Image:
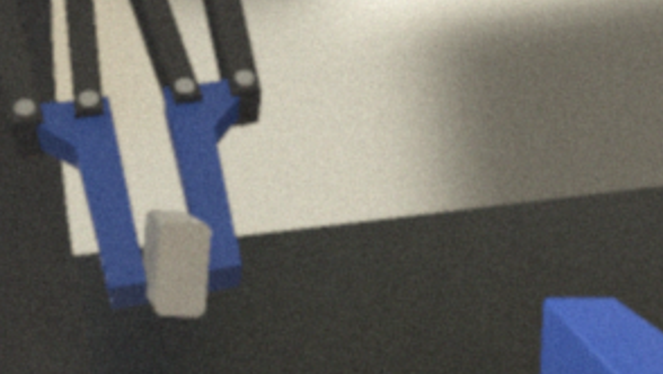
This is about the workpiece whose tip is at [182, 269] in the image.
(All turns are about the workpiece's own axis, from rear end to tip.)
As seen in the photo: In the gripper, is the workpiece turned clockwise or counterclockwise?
Clockwise
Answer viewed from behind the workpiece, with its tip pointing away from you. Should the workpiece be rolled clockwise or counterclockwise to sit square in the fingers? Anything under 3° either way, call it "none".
Clockwise
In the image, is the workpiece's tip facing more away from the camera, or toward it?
Toward
